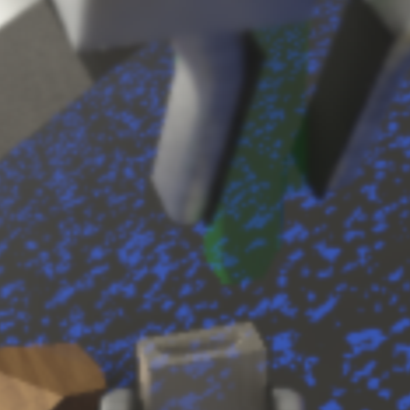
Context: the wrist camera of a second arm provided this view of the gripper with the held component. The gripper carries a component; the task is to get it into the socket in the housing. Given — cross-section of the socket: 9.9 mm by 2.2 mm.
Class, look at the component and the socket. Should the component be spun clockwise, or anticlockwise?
clockwise

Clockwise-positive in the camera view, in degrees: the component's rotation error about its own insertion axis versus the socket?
-7.7°

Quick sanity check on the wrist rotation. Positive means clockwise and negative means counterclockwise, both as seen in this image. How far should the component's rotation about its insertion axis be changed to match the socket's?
7.7°

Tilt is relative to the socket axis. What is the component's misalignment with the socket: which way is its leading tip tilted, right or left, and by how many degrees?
Left, 1.8 degrees

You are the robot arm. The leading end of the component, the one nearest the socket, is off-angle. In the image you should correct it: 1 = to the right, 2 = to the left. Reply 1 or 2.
1

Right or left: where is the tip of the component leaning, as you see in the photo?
left

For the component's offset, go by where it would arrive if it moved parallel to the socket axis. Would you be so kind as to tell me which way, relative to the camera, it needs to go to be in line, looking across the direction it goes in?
Toward the camera

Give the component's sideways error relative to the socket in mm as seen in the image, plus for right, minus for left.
+5.2 mm
